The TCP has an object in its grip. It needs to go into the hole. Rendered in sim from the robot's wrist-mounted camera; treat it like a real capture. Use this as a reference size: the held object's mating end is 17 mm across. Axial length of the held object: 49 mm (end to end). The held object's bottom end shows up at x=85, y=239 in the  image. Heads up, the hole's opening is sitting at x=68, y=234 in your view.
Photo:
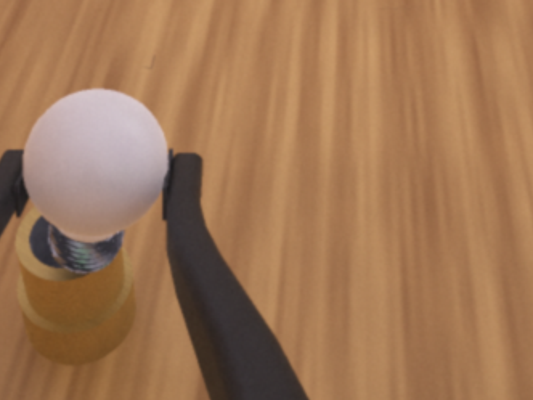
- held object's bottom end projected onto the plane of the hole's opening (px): x=87, y=249
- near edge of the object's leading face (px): x=89, y=271
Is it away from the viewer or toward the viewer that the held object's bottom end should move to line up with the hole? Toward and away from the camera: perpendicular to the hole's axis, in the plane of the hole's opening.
away
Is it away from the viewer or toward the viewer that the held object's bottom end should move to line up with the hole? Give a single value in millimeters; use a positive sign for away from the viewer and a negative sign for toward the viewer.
5
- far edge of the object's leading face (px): x=81, y=207
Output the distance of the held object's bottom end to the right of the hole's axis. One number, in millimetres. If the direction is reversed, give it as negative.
4
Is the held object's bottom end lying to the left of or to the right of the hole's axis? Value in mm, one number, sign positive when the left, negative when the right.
-4
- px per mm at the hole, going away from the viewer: 3.6
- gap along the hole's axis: 4 mm
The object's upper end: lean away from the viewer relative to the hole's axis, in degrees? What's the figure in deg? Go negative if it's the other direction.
-12
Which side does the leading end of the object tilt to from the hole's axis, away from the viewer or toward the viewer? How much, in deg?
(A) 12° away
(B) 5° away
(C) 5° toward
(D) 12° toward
A
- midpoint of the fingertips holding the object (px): x=104, y=161
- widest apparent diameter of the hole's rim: 79 px
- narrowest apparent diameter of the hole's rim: 63 px
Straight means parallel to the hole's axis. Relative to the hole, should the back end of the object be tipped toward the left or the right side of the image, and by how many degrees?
Toward the left side, 7 degrees
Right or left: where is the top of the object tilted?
right
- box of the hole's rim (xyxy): [29, 202, 106, 268]
